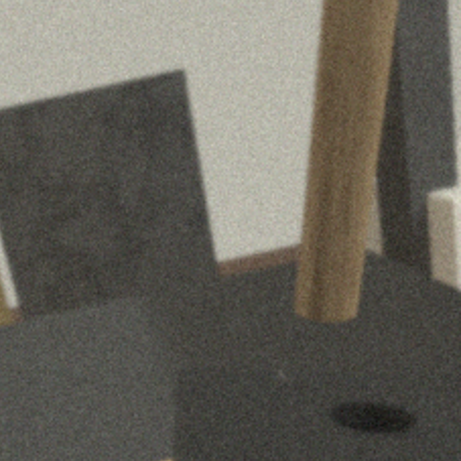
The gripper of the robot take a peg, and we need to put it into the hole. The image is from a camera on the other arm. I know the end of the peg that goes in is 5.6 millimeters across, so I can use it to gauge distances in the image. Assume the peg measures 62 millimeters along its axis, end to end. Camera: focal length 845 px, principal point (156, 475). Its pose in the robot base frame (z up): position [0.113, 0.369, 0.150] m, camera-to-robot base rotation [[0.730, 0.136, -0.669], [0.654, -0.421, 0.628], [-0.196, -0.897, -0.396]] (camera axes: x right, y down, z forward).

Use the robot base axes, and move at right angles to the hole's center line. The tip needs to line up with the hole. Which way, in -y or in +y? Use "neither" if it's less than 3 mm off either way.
-y

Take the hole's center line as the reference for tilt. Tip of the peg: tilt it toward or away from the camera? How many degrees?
Toward, 8°

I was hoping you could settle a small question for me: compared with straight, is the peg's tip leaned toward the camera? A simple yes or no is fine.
No

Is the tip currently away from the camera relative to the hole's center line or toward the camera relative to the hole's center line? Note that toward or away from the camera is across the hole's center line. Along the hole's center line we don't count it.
Away

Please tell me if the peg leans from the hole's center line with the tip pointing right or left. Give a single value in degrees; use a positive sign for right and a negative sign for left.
-1

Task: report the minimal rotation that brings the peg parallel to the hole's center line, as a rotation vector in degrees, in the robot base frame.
[-6, -4, 2]

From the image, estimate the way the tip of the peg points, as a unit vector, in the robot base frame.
[-0.25, -0.01, -0.97]

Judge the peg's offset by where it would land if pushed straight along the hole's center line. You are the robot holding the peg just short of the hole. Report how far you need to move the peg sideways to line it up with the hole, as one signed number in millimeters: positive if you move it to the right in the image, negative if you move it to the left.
+5 mm

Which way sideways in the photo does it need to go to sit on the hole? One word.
right
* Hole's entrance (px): (371, 417)
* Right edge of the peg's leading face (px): (356, 312)
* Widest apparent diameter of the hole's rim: 89 px
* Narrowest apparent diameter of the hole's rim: 31 px
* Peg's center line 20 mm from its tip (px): (352, 70)
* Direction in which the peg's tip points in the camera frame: [0.00, 0.84, 0.55]
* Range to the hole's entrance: 6.6 cm
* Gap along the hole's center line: 4 mm
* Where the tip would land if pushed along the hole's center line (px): (321, 349)
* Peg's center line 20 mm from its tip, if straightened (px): (350, 67)
